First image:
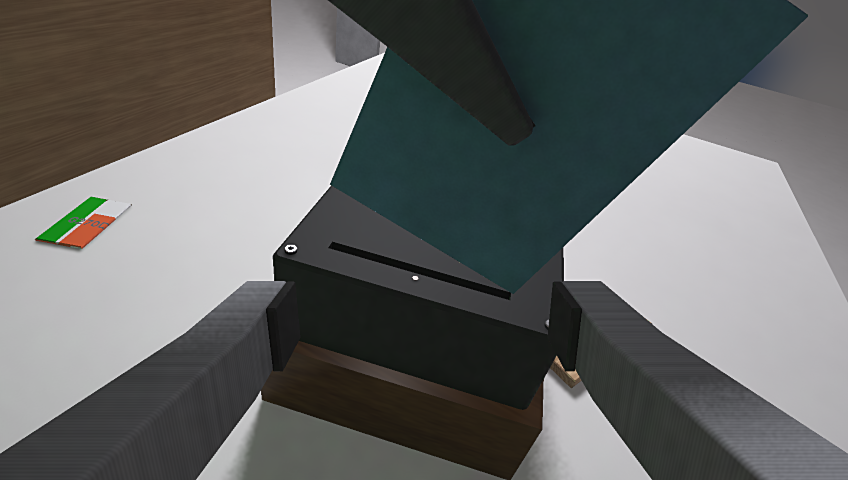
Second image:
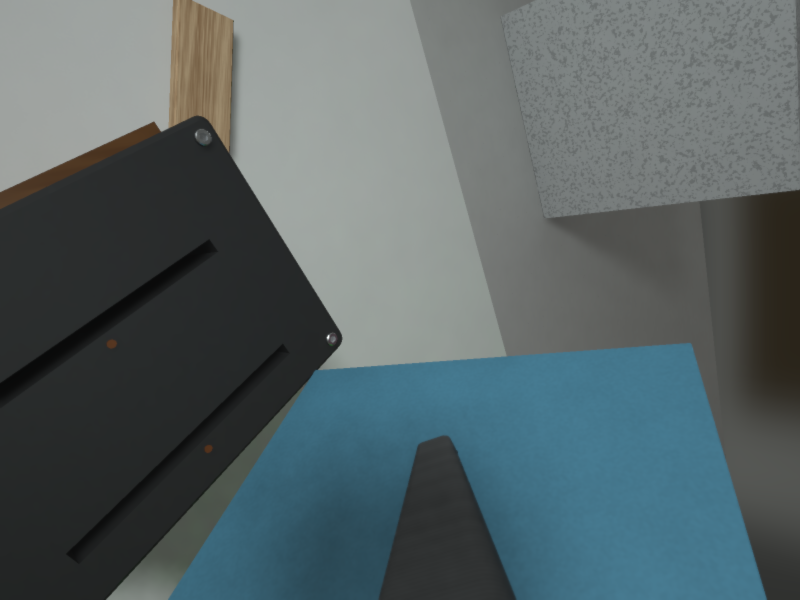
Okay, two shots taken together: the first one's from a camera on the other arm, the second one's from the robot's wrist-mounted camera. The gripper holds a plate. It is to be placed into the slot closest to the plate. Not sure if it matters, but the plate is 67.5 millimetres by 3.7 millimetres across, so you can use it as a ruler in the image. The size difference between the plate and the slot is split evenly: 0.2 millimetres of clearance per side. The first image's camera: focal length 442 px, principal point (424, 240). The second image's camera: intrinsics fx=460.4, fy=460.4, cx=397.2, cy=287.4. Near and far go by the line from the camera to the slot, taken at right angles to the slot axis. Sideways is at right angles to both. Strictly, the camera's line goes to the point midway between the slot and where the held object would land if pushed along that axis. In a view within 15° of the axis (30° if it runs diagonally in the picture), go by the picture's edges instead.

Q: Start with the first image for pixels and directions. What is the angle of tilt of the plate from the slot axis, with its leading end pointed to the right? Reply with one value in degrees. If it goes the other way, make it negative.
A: -18

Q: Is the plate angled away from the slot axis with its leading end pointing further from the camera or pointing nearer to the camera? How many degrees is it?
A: 6 deg further

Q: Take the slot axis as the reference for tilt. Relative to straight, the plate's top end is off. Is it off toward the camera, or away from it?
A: toward

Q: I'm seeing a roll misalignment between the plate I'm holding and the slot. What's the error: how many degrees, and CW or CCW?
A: 2° CW

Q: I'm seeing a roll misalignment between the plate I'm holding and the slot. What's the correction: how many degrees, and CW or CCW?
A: 2° CCW

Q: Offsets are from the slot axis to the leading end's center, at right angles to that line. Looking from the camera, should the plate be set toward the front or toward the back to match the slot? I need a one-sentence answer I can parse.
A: It should be set toward the back.

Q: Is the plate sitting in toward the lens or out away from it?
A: in

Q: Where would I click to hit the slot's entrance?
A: (418, 270)

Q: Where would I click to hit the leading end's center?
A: (424, 237)

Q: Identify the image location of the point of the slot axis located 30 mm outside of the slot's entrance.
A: (432, 201)

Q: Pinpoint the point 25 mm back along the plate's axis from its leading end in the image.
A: (463, 182)

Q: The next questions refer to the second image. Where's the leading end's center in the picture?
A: (255, 474)

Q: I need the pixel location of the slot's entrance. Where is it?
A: (196, 436)

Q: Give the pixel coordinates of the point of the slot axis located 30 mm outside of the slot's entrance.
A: (255, 467)

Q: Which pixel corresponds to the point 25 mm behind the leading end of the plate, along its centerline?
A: (342, 479)

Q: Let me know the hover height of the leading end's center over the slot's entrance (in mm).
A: 20.8

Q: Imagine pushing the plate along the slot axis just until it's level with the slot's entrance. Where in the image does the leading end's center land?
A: (215, 452)

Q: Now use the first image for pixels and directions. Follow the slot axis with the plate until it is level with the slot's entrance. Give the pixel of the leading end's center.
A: (415, 284)

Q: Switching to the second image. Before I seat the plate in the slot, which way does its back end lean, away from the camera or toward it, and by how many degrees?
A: Away from the camera, by 9 degrees.

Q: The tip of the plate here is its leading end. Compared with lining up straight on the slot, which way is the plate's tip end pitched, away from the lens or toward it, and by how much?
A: Toward the lens, 9°

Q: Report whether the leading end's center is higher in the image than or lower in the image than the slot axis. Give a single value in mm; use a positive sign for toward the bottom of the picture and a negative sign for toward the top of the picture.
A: 1.3

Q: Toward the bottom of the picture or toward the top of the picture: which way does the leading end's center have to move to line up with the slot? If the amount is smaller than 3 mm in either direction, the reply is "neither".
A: neither
